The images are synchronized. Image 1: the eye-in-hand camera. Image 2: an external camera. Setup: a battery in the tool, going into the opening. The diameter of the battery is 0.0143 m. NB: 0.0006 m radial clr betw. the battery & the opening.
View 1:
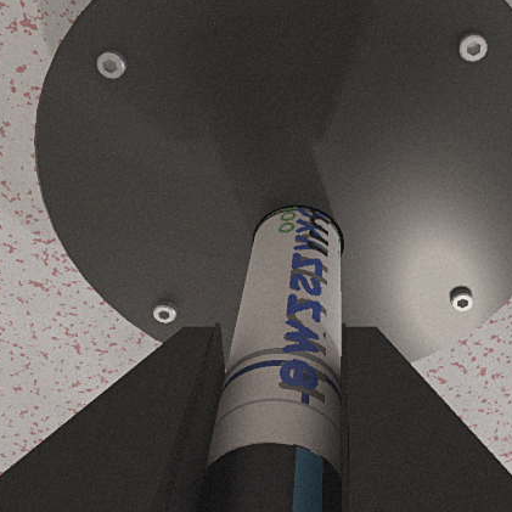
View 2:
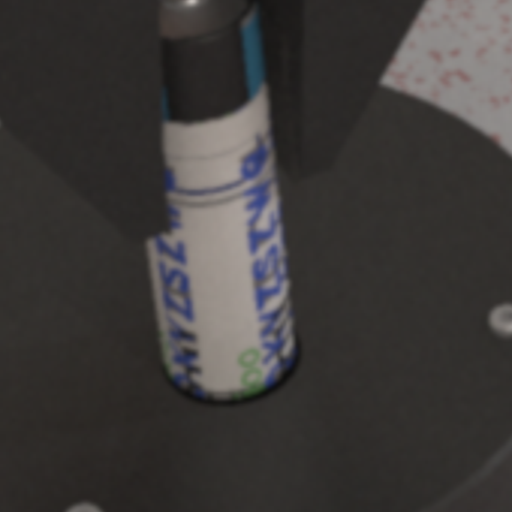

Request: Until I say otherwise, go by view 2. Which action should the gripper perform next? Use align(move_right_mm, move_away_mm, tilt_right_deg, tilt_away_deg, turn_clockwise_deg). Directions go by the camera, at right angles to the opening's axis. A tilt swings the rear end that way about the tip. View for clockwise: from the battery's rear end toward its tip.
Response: align(0.2, -0.4, 0, 0, 0)
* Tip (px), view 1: (297, 242)
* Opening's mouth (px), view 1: (298, 243)
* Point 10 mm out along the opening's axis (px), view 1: (294, 286)
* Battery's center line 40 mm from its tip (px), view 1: (271, 498)
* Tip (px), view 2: (229, 353)
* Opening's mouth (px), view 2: (232, 356)
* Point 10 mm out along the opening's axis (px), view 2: (223, 290)
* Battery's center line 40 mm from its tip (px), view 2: (194, 74)
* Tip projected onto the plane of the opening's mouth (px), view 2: (229, 354)
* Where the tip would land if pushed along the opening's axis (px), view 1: (297, 241)
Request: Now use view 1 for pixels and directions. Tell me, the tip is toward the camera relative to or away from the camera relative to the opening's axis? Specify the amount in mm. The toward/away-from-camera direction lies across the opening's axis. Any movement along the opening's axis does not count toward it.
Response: Toward, 0.4 mm
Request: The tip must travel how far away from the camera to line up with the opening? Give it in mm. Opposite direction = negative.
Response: +0.4
